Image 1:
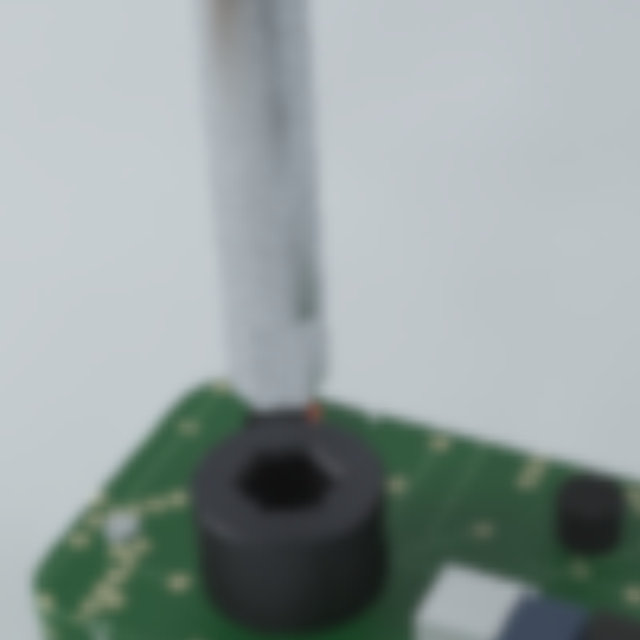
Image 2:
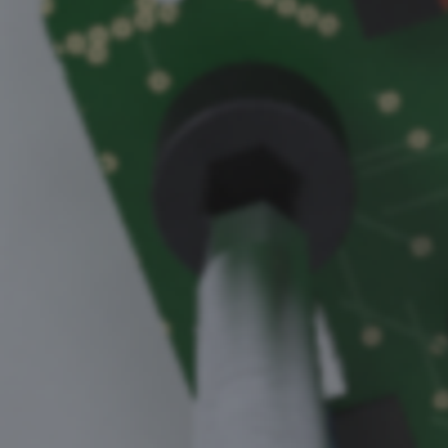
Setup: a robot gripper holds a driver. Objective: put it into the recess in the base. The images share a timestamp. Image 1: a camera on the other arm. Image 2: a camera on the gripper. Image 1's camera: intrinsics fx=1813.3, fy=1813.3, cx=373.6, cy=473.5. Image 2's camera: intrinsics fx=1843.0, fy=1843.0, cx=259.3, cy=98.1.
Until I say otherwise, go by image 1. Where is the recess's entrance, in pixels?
(288, 478)
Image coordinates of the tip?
(280, 384)
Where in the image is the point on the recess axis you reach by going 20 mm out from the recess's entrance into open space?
(275, 314)
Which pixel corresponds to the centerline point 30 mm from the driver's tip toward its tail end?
(258, 105)
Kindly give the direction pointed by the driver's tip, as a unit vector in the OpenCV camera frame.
[0.03, 0.76, 0.65]
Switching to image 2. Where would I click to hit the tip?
(254, 247)
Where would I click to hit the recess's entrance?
(253, 198)
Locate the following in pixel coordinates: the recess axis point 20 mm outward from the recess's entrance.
(257, 285)
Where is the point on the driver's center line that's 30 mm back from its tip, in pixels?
(260, 408)
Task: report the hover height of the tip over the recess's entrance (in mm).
12 mm
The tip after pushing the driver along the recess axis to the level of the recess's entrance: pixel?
(252, 198)
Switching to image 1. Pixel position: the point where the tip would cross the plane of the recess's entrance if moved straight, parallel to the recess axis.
(287, 478)
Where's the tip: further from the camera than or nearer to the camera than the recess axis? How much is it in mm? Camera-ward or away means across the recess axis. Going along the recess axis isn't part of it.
0 mm
